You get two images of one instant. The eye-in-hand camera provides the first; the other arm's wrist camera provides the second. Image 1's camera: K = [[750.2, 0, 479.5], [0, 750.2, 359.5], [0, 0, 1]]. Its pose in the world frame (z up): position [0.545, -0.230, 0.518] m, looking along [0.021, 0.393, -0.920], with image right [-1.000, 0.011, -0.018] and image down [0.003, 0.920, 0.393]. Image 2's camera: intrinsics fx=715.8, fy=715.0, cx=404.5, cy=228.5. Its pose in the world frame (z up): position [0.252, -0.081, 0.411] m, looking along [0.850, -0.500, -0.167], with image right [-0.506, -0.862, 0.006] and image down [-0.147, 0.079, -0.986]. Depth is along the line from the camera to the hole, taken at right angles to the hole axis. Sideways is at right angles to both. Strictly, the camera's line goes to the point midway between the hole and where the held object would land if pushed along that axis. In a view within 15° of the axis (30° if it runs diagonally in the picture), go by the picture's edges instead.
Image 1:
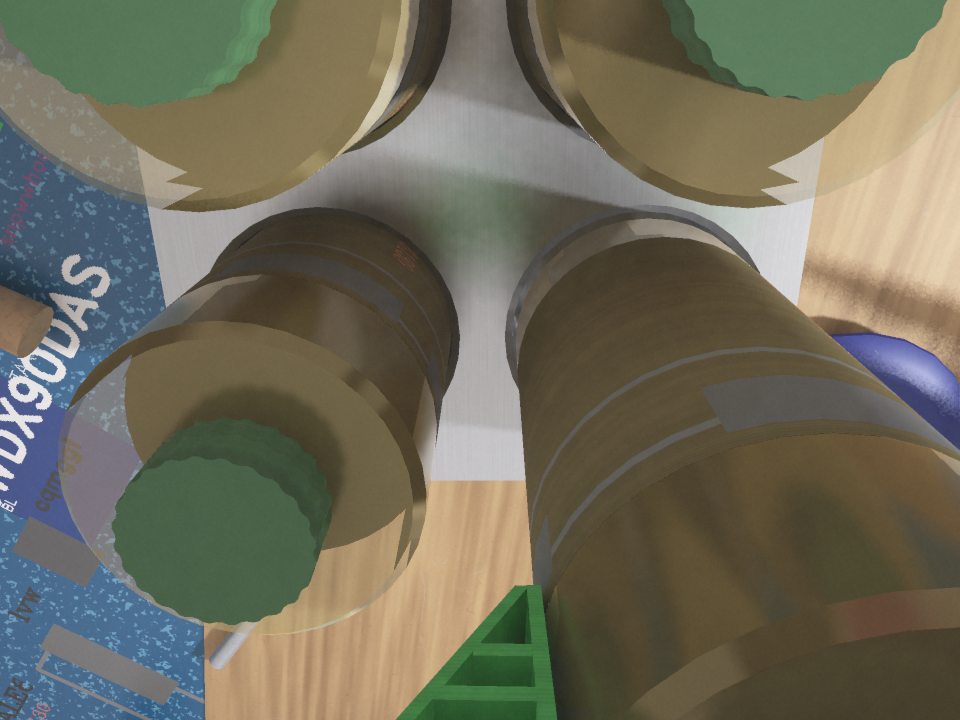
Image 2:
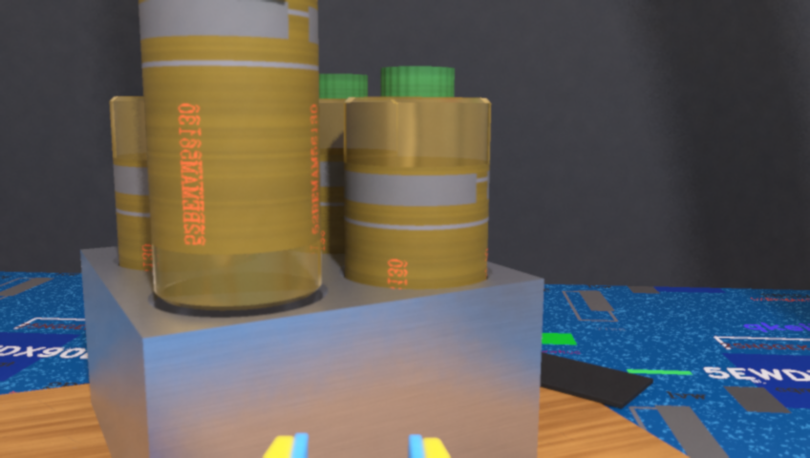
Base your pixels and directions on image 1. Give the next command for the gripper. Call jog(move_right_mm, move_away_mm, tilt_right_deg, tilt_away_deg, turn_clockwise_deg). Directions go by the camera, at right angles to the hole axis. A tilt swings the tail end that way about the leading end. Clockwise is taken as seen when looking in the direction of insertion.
jog(-0.1, -0.1, 0, 0, 0)

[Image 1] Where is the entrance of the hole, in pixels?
(636, 336)

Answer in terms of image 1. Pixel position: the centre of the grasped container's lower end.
(637, 338)

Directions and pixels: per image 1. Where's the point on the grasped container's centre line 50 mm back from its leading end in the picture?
(684, 435)

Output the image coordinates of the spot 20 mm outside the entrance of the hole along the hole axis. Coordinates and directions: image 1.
(651, 368)

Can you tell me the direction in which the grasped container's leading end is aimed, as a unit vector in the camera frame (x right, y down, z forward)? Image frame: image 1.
[0.02, -0.39, 0.92]

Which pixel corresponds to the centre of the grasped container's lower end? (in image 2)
(240, 289)

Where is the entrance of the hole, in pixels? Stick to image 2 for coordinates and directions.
(240, 292)

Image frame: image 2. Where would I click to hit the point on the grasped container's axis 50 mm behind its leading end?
(235, 156)

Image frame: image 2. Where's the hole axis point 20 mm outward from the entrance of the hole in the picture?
(238, 240)

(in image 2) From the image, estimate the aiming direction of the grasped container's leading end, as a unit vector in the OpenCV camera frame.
[-0.01, 0.99, 0.17]

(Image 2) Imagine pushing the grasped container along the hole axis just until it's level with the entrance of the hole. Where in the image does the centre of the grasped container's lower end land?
(240, 292)

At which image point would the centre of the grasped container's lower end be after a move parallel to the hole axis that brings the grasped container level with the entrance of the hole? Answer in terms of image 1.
(636, 336)
